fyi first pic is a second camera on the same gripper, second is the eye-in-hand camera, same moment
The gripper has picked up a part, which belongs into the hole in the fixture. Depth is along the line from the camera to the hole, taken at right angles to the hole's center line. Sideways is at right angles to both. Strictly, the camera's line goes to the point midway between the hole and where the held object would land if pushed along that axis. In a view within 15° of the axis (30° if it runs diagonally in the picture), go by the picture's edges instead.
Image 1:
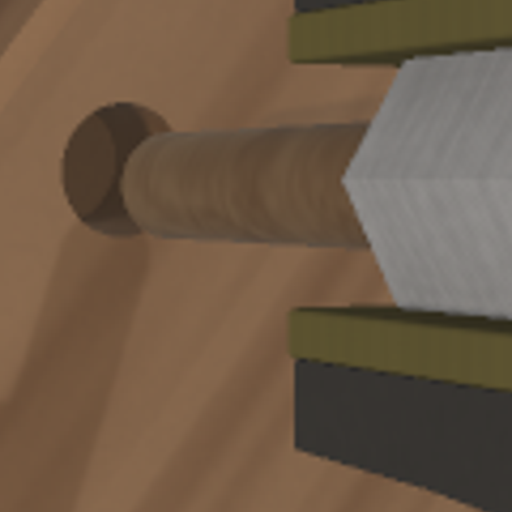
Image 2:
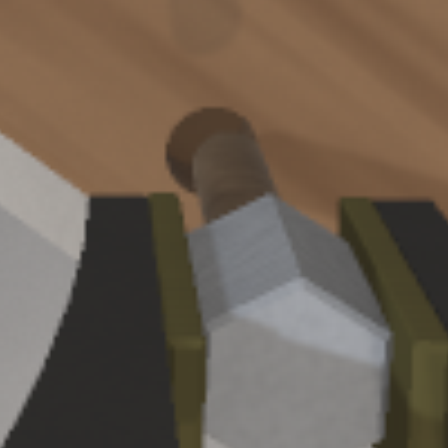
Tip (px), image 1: [169, 185]
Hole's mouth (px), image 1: [123, 170]
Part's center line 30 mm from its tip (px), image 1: [471, 185]
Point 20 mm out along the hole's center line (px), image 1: [283, 190]
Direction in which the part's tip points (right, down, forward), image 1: [-0.39, 0.00, 0.92]
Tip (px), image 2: [228, 166]
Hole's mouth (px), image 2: [212, 152]
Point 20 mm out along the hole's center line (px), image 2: [247, 225]
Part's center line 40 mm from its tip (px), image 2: [282, 345]
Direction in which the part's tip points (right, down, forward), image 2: [0.01, -0.15, 0.99]
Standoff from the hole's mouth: 0.006 m
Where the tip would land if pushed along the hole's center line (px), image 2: [219, 148]
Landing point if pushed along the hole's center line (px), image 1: [129, 180]

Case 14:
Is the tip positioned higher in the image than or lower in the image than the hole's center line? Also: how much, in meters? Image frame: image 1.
Lower, 0.001 m

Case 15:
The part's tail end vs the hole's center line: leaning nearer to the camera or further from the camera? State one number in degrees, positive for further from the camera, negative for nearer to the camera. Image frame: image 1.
0
